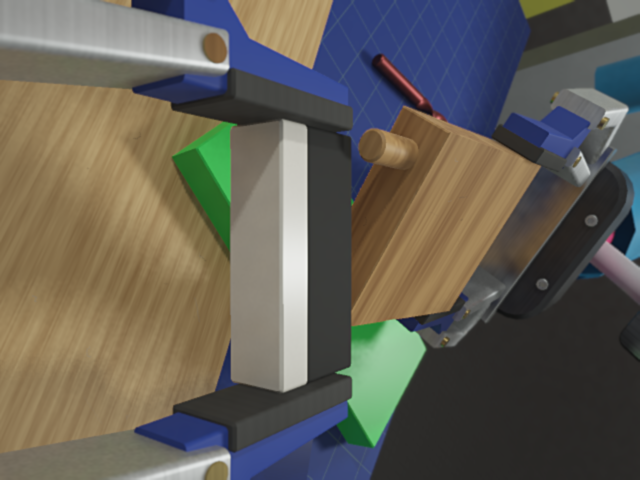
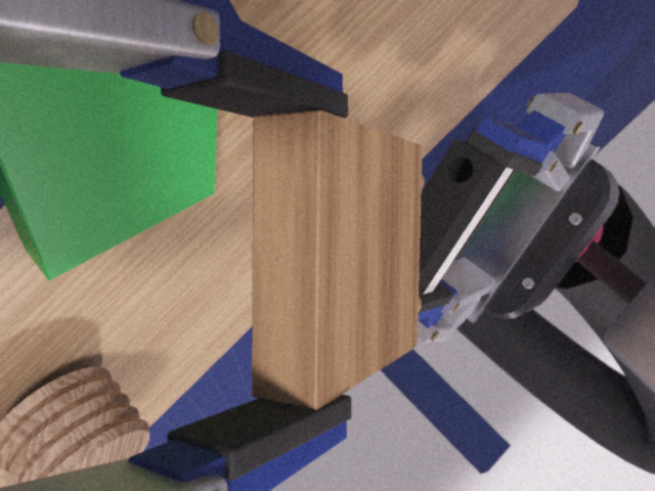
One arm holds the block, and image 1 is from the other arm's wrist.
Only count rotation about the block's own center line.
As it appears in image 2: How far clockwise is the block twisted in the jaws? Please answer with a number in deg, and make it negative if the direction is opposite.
+2
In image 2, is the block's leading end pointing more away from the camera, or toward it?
away
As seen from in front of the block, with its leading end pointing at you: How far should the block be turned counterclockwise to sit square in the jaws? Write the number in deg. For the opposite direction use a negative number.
-2
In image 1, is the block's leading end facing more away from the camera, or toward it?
toward
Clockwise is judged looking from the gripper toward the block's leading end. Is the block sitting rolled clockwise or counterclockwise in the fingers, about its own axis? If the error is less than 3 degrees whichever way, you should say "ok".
ok
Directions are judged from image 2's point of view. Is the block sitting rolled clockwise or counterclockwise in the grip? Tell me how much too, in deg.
clockwise, 2 degrees
